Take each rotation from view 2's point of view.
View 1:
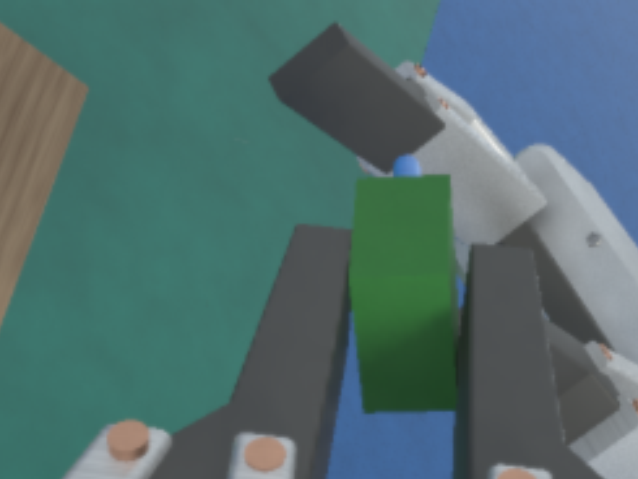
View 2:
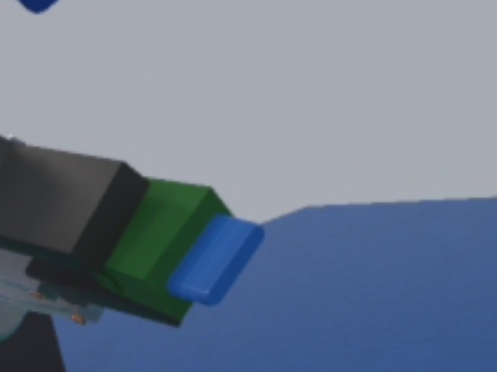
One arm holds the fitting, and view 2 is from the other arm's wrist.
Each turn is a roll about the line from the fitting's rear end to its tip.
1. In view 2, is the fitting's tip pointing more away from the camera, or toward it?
Toward
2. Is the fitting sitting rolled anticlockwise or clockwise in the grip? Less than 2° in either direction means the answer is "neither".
Clockwise
